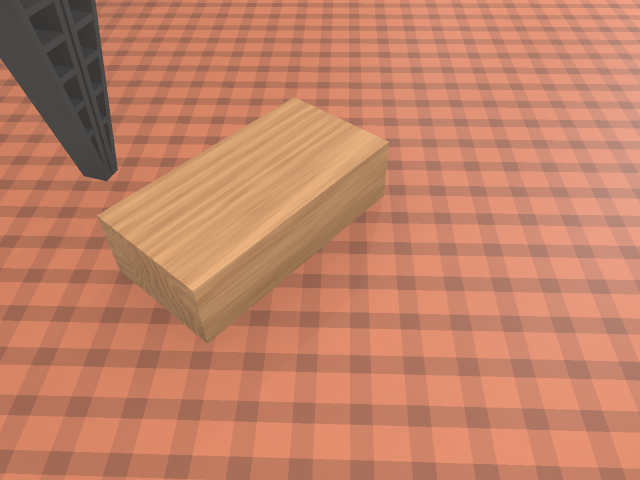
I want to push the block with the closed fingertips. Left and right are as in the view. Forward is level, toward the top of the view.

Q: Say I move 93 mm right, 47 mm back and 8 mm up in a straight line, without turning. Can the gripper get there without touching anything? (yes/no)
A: no
